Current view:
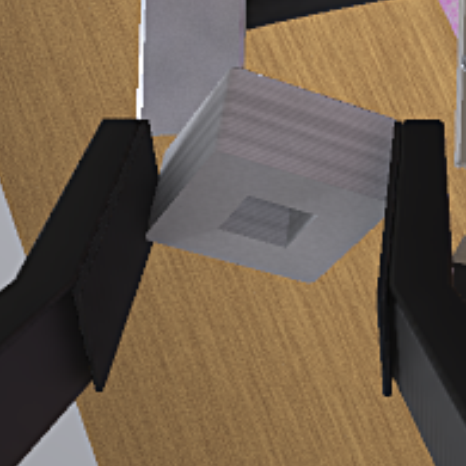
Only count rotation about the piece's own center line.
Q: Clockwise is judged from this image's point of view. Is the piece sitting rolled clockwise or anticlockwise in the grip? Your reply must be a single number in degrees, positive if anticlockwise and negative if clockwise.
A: -32

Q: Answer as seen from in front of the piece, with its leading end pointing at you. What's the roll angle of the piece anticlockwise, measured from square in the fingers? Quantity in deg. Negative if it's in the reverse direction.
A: +32

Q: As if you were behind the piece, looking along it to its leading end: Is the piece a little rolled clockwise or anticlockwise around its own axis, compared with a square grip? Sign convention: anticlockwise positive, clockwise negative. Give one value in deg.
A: -32

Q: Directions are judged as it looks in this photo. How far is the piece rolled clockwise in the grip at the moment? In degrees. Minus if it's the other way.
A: +32

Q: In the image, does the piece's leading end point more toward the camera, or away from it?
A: away
